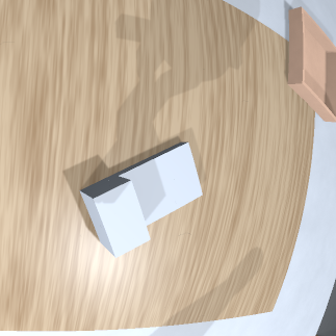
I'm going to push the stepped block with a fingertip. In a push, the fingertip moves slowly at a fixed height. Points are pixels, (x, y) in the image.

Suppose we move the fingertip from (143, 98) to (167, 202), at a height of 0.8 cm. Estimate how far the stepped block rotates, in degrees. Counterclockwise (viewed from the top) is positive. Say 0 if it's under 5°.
-48
